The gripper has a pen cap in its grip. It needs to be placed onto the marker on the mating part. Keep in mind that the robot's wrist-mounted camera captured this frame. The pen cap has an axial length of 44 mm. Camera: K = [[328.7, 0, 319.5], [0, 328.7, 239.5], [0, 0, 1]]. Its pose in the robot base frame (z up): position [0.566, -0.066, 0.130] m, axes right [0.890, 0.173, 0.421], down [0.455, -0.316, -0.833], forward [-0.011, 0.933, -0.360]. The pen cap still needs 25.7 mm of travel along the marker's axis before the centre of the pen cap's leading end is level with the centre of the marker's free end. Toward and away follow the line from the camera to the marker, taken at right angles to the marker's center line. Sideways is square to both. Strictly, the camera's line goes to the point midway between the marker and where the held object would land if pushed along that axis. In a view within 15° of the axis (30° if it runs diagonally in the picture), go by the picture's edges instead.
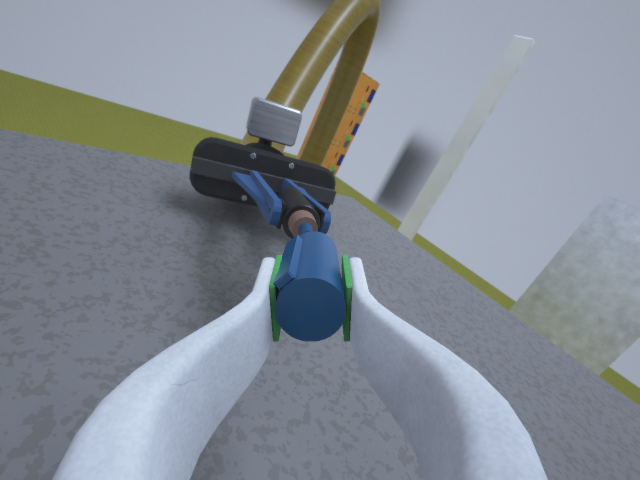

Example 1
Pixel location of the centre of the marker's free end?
(307, 234)
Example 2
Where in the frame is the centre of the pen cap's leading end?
(313, 253)
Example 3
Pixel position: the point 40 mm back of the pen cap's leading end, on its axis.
(310, 303)
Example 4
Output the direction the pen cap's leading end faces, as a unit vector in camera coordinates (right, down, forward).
[0.00, -0.28, 0.96]
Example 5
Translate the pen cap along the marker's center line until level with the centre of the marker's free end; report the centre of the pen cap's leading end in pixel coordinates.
(304, 234)
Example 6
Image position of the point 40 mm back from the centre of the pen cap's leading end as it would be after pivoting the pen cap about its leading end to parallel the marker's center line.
(339, 305)
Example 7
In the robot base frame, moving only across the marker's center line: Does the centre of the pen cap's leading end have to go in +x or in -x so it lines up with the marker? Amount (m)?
+x, 0.0016 m
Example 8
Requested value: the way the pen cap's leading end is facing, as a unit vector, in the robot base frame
[-0.14, 0.98, -0.11]
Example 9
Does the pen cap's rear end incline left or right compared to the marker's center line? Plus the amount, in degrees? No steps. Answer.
left, 9 degrees
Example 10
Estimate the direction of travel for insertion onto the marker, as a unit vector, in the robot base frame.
[-0.31, 0.94, -0.17]
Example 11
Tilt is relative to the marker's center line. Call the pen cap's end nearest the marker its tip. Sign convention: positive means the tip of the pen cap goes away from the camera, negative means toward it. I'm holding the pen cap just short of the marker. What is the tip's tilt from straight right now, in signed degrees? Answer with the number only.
6
